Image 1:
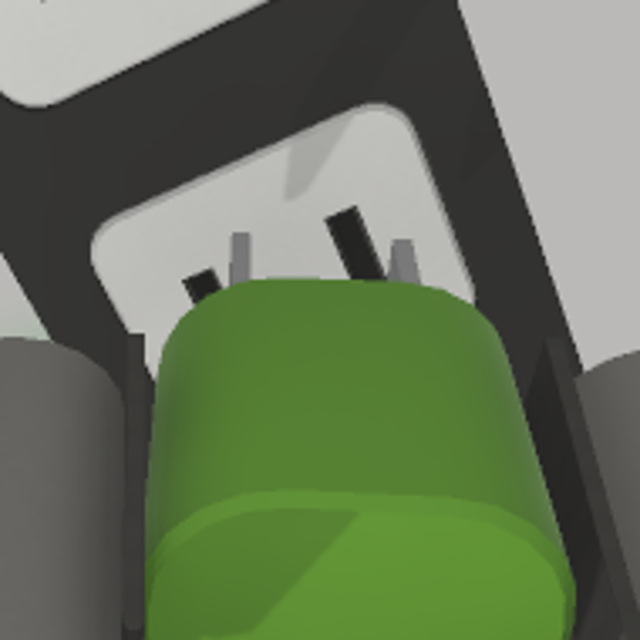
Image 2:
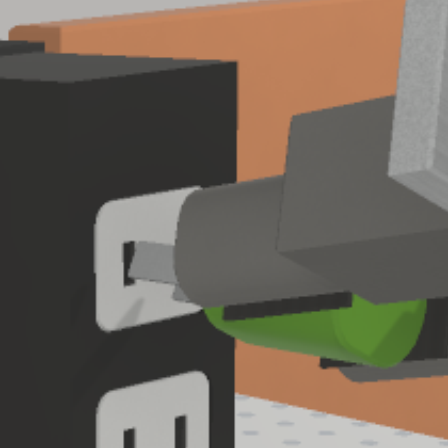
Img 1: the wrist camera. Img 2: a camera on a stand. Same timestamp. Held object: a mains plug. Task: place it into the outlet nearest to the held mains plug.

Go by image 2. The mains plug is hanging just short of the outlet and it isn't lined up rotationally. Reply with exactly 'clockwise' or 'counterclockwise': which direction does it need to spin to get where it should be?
counterclockwise
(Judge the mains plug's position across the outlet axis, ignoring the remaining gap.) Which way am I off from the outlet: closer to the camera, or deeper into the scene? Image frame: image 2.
Closer to the camera.
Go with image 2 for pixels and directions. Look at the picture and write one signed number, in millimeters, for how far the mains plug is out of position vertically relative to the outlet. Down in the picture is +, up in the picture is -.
+2.0 mm
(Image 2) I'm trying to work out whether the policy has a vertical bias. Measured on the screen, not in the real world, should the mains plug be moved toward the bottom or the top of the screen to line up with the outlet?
Top
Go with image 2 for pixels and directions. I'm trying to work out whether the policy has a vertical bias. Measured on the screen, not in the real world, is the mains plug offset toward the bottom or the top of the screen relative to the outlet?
Bottom
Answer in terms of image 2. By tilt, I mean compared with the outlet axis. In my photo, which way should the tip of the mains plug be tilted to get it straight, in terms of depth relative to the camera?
Away from the camera
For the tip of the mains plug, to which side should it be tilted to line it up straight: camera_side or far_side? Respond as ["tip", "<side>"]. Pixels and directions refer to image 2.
["tip", "far_side"]
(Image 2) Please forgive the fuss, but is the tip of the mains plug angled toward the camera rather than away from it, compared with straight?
Yes
